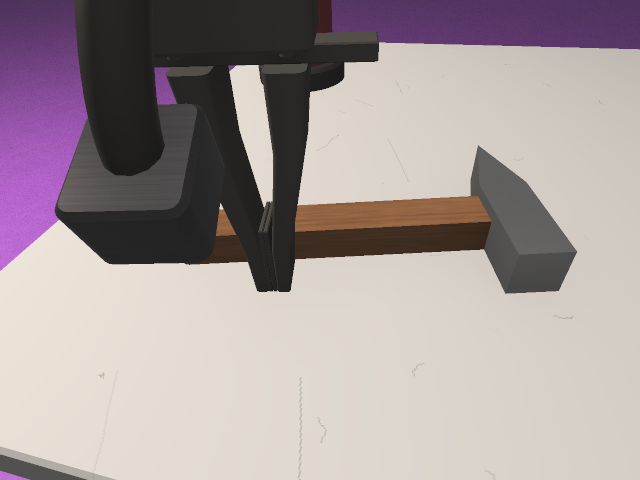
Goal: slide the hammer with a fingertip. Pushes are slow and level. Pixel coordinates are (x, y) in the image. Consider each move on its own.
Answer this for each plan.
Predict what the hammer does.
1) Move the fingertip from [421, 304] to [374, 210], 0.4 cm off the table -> It slides, and turns clockwise by about 35° (seen from above).
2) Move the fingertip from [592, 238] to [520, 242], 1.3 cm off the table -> It slides, and turns clockwise by about 15° (seen from above).
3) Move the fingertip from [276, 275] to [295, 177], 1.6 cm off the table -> It slides, and turns clockwise by about 30° (seen from above).
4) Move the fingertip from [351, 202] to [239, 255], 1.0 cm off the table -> It slides, and turns counterclockwise by about 15° (seen from above).
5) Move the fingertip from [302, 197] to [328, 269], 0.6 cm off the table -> It slides, and turns counterclockwise by about 30° (seen from above).
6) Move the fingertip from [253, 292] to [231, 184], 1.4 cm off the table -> It slides, and turns clockwise by about 25° (seen from above).
